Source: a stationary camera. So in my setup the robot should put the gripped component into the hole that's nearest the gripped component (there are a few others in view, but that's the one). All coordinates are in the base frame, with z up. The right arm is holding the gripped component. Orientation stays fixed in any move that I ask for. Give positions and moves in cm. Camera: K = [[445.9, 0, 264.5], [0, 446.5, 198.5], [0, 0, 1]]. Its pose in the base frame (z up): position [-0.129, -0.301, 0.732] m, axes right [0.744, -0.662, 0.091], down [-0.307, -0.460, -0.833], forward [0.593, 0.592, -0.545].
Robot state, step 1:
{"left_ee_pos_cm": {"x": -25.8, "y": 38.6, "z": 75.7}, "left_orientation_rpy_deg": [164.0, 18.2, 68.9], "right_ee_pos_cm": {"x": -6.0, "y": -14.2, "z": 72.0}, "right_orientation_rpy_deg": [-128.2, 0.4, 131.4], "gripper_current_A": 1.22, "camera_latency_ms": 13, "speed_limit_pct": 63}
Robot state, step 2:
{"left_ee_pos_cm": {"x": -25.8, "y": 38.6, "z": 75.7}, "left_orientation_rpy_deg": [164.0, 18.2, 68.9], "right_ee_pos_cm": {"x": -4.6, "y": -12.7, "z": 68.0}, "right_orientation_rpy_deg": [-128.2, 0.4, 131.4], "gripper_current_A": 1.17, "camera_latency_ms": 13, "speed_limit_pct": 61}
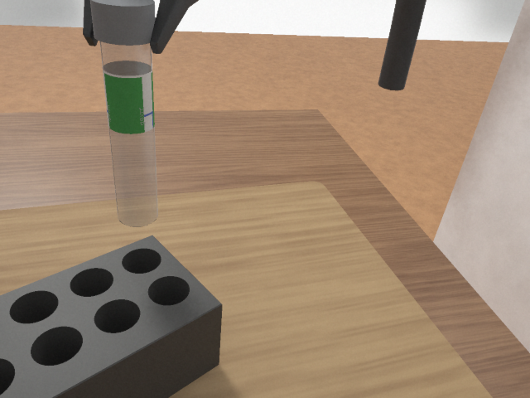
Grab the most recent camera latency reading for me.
13 ms
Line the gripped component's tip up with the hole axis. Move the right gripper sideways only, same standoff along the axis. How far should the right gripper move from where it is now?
{"x": 0.0, "y": 0.0, "z": 0.0}
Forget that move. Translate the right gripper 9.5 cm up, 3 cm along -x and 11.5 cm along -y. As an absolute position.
{"x": -7.6, "y": -24.2, "z": 77.5}
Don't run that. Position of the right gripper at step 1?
{"x": -6.0, "y": -14.2, "z": 72.0}
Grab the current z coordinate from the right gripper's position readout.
68.0
